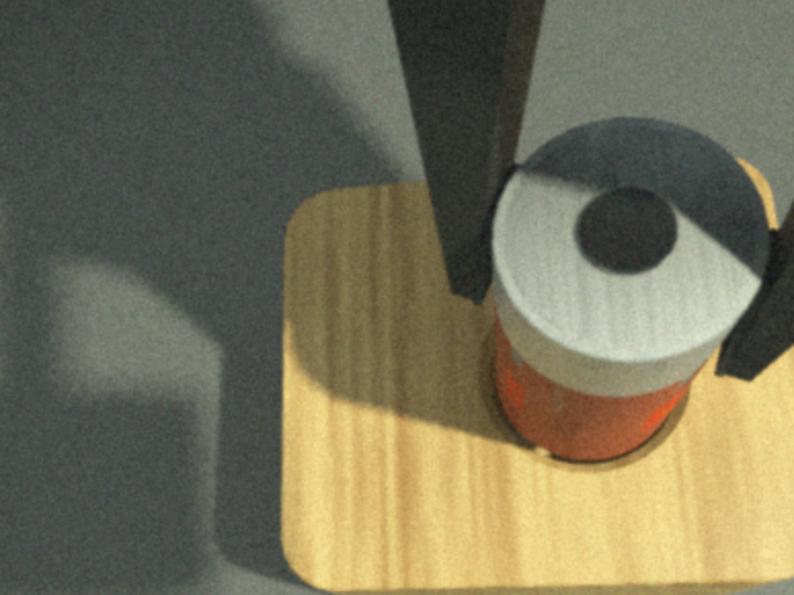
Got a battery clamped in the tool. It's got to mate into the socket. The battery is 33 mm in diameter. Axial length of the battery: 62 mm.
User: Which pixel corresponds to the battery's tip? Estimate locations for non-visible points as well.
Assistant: (584, 375)

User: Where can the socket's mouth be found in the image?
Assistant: (582, 371)

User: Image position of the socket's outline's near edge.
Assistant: (556, 458)

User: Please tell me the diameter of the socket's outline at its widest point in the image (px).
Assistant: 192 px

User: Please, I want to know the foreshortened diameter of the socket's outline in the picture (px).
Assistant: 175 px

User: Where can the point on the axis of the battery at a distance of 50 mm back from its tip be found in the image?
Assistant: (616, 269)

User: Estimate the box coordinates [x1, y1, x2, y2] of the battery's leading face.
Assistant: [496, 294, 675, 460]

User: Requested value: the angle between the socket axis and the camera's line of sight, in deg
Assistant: 19°

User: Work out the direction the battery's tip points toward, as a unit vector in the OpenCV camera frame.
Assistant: [0.17, 0.26, 0.95]

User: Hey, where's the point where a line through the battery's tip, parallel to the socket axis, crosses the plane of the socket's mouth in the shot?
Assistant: (583, 377)

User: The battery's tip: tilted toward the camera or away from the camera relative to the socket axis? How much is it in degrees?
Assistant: away, 1°

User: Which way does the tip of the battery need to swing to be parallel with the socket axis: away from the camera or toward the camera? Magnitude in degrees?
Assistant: toward, 1°

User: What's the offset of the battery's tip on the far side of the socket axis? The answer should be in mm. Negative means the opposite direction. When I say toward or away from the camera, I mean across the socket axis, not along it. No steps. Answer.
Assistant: -1.1

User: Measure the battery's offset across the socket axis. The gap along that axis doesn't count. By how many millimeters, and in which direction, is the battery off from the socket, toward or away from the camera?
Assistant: 1.1 mm toward the camera
